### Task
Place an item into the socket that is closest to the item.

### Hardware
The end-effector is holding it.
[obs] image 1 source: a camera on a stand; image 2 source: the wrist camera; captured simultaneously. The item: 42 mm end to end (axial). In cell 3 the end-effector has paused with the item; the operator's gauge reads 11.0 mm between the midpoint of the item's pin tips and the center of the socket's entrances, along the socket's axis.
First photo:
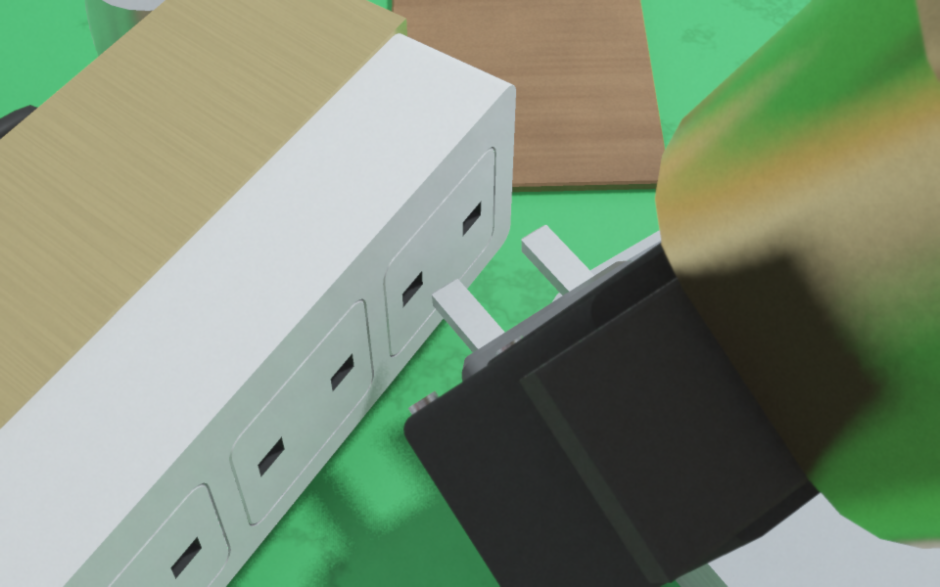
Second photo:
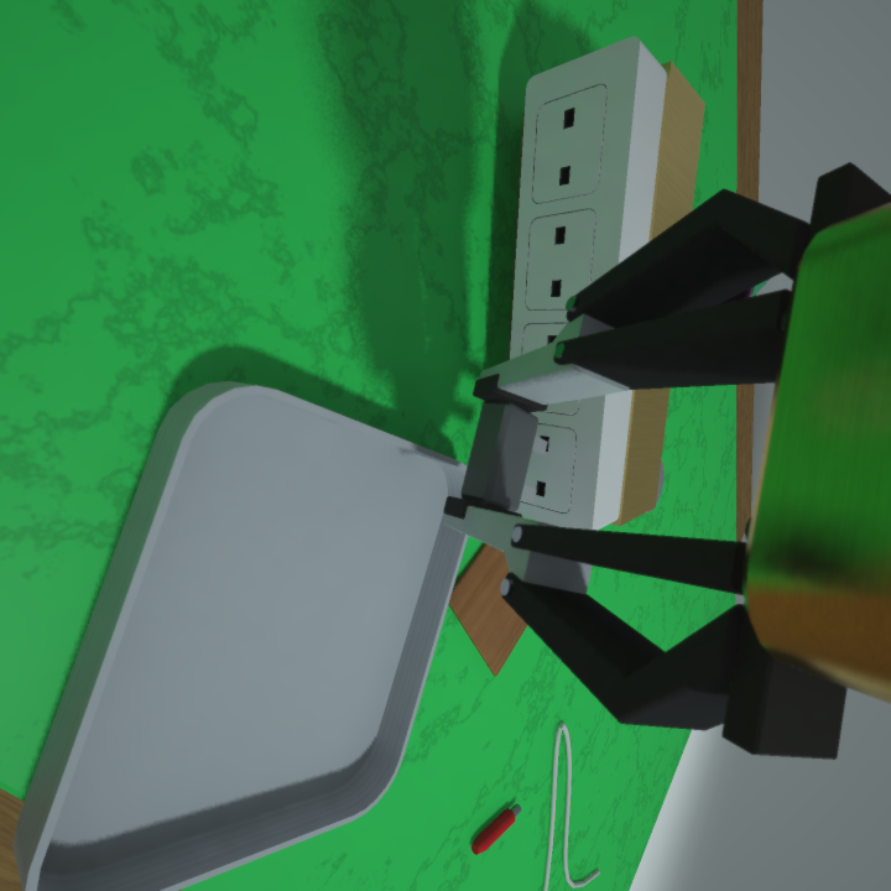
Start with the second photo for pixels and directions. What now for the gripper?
Swing the item's tail end 20° down in the image and 8° away from the camera, pivoting on its leading end. Roll it 3° clockwise, as seen from its tail end. Shift the item 1.9 mm up in the image and 3.8 mm away from the camera. Then push it straight in.
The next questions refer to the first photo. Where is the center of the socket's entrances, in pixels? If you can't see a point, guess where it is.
(442, 253)
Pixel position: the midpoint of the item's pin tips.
(488, 263)
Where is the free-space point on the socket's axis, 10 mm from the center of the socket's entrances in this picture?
(483, 274)
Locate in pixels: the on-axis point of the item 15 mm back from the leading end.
(533, 313)
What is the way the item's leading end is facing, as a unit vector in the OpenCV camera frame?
[-0.58, -0.67, 0.46]
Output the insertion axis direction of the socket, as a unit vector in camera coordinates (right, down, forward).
[-0.84, -0.44, 0.32]
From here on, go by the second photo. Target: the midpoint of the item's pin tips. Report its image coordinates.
(537, 472)
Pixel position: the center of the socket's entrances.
(542, 466)
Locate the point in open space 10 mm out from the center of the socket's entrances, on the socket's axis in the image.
(530, 469)
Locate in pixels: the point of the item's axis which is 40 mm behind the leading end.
(486, 450)
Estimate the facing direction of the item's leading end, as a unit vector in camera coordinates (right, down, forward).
[0.64, 0.25, 0.73]
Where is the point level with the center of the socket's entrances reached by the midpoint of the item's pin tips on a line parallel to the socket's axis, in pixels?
(550, 468)
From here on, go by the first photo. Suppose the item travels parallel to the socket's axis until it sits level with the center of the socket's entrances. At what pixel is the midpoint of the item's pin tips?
(442, 239)
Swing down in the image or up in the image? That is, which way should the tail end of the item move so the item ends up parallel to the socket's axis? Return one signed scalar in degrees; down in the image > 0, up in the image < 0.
-18
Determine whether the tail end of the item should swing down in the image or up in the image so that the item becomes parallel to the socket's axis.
Up
